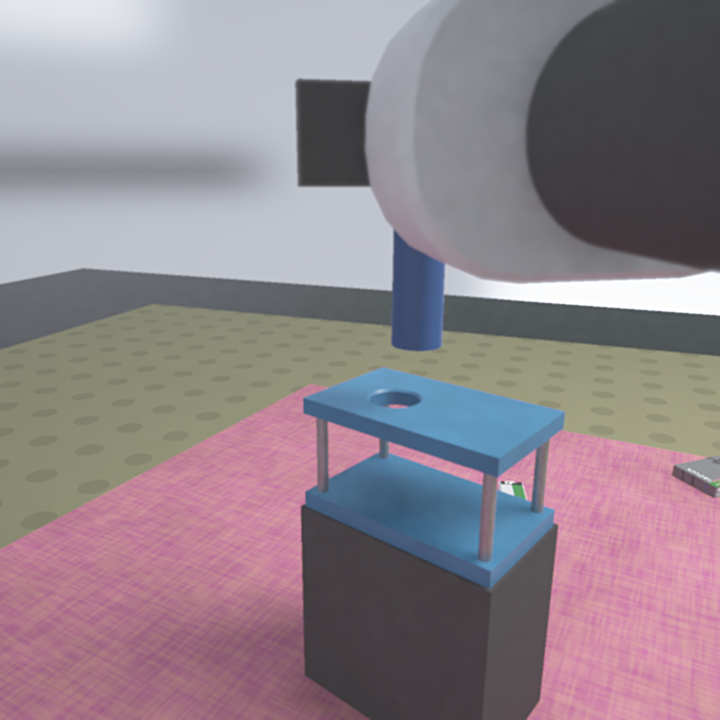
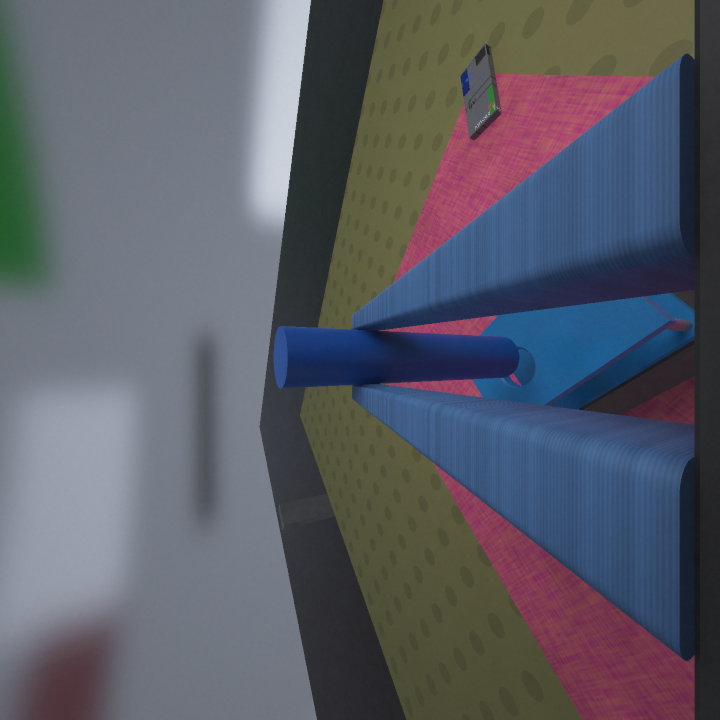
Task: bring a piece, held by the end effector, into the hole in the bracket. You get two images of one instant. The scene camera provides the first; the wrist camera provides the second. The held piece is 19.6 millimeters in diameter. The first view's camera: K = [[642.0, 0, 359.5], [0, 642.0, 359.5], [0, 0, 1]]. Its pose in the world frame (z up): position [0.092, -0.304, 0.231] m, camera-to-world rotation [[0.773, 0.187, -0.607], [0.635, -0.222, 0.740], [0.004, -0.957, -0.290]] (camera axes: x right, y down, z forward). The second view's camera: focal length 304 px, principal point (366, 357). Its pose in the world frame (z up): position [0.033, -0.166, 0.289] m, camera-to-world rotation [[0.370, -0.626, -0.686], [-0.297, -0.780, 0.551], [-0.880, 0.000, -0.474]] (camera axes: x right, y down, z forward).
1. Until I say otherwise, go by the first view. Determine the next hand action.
Move the piece 8.1 mm left and 8.2 mm farther from the camera. Then guide it straight in.
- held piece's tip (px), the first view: (416, 344)
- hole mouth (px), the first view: (394, 397)
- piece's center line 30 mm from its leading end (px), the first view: (418, 266)
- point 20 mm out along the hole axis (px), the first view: (395, 350)
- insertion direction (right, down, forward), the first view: [0.00, 0.96, 0.29]
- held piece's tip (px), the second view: (500, 357)
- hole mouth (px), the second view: (515, 367)
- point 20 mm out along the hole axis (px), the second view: (490, 368)
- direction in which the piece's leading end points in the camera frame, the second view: [0.88, 0.00, 0.47]
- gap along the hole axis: 25.2 mm
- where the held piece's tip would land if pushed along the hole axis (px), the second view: (533, 357)
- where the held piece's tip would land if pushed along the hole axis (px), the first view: (414, 405)
